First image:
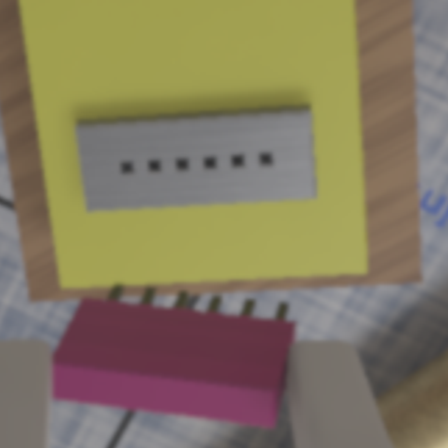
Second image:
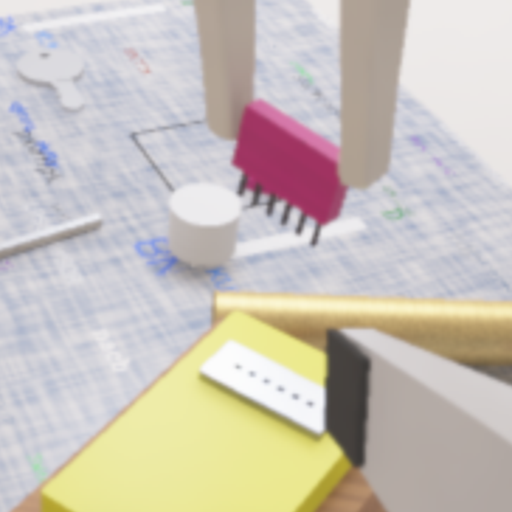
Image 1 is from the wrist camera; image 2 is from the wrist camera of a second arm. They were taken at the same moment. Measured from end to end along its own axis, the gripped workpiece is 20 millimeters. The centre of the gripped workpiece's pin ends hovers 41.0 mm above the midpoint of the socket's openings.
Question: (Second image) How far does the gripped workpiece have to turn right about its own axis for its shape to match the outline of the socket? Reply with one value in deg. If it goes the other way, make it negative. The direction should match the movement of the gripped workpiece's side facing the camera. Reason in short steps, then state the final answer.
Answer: Across its leading end, its midline runs from (238, 193) to (315, 246)
Matched to the socket, that would run from (234, 195) to (318, 243)
So it's rolled about 7° left
=> 7
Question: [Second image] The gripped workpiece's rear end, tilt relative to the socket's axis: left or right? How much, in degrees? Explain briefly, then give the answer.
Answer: Leading end at (276, 219)
20 mm back along its center line: (300, 131)
If it were straight, that would be at (288, 126)
The difference has a component of 12.6 px right
At about 5.75 px/mm, that's 12.6 / 5.75 = 2.2 mm
Its rear end leans asin(2.2 / 20) = 6° that way, so its leading end points left
=> right, 6°
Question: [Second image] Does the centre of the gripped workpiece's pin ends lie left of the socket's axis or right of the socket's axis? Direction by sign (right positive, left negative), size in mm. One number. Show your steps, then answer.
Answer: Leading end at (276, 219), socket at (273, 385)
Gap along the axis ≈ 41.0 mm
Pushed straight in, it lands at (251, 380)
Its miss has a component of 22.2 px left
Scale that way ≈ 4.86 px/mm
Offset = 22.2 / 4.86 = 4.6 mm
=> -4.6
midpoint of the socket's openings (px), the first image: (195, 164)
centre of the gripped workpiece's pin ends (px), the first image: (200, 297)
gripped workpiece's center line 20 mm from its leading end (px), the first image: (160, 395)
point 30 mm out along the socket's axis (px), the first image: (172, 268)
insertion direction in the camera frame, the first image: [0.14, -0.50, 0.85]
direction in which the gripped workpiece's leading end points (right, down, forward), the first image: [0.25, -0.52, 0.82]
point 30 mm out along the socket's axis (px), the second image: (293, 270)
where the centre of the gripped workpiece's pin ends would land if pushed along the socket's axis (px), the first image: (227, 148)
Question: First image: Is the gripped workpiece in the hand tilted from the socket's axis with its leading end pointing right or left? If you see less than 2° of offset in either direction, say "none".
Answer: right
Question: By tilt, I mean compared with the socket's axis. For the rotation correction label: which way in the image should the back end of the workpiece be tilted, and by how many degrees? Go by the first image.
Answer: Right, 6°
